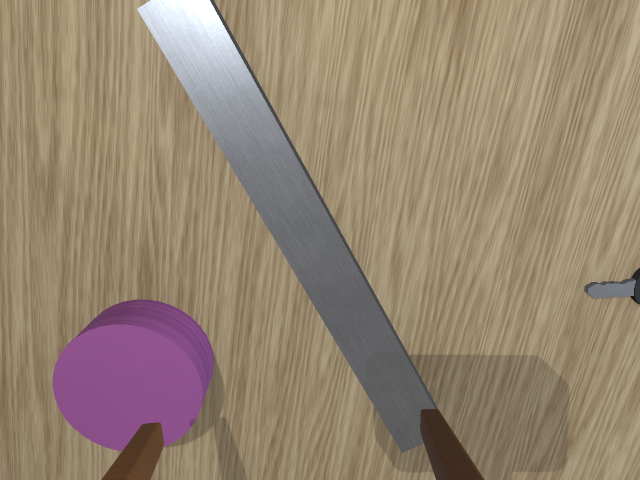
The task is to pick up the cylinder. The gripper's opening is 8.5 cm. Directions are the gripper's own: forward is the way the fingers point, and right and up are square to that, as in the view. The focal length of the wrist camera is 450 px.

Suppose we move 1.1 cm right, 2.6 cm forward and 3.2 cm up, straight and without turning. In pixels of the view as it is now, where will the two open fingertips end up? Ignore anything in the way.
[203, 308] and [436, 297]

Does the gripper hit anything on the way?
No

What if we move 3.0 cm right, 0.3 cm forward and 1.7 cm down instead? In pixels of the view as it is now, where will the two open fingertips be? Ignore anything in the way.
[260, 464] and [503, 451]

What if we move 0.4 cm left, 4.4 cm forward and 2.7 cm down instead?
[193, 416] and [385, 406]

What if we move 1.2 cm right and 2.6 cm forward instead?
[215, 385] and [435, 374]

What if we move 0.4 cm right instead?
[173, 432] and [431, 419]

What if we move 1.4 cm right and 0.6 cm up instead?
[203, 415] and [462, 402]
